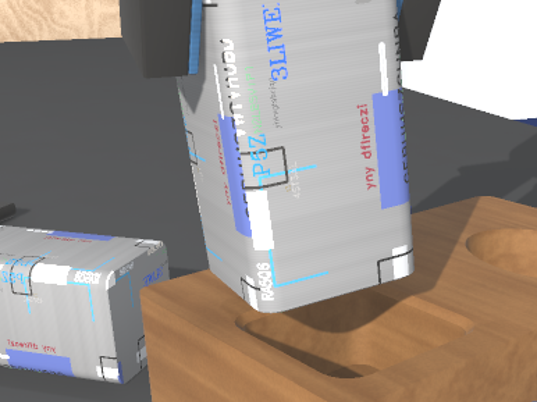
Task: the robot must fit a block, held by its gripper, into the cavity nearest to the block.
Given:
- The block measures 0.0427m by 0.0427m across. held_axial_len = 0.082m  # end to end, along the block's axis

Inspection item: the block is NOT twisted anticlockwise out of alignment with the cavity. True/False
True
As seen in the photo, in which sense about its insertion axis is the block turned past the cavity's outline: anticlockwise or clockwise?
clockwise
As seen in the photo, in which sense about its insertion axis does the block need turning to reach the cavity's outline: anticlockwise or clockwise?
anticlockwise
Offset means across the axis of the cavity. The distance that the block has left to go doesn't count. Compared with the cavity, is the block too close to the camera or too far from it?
Too far
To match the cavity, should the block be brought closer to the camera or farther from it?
Closer
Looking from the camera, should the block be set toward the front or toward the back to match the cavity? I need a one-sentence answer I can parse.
It should be set toward the front.
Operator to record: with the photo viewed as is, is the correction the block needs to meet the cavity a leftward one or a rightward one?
Rightward
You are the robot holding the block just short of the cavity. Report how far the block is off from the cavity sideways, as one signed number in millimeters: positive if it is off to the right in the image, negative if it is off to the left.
-11 mm
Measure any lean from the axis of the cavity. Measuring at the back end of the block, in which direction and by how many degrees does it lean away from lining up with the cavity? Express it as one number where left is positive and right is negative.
+5°
